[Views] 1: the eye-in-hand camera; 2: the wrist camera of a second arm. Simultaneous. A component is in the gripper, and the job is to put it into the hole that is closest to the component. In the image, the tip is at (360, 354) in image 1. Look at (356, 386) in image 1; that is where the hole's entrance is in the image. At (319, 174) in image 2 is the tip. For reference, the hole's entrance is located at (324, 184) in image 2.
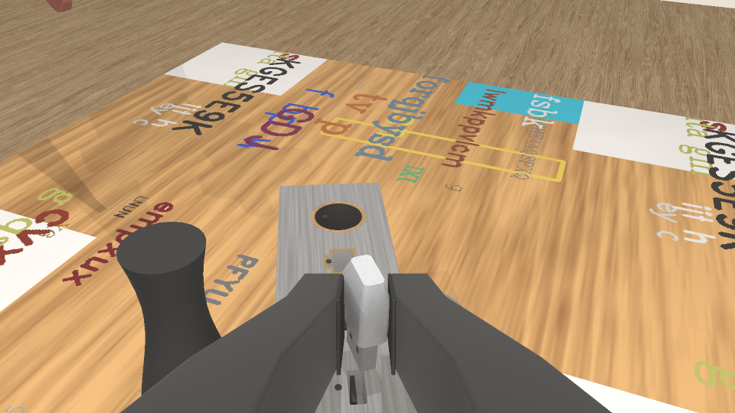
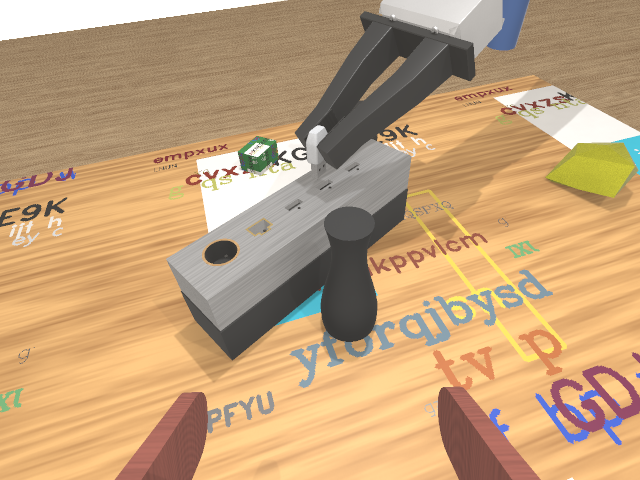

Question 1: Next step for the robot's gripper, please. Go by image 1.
Tilt the component's top 2° to the left and 3° away from the viewer, pivoting on its tip. Roll it 15° clockwise, as seen from its top. Move the component 1 mm to the left and 3 mm toward the viewer. Then guide it straight in.
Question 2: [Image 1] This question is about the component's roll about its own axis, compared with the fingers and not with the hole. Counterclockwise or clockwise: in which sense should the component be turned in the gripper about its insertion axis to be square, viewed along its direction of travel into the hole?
Clockwise
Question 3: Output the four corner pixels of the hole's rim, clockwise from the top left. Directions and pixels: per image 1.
(346, 370), (363, 369), (367, 403), (349, 404)
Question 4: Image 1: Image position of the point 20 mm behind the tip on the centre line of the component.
(364, 303)
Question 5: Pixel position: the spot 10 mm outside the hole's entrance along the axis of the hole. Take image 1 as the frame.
(357, 362)
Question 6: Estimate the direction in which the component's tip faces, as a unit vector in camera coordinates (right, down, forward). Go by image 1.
[-0.06, 0.80, 0.59]
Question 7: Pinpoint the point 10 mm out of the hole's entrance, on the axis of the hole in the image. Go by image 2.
(323, 172)
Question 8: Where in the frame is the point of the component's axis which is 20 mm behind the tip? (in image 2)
(317, 147)
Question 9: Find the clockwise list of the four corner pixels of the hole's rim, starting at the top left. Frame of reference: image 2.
(315, 187), (328, 179), (333, 182), (320, 190)
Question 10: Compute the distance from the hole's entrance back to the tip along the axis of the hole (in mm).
10 mm
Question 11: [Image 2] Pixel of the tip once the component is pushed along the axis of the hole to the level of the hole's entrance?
(319, 186)
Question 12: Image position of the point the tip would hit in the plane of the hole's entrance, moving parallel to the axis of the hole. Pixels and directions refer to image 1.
(360, 377)
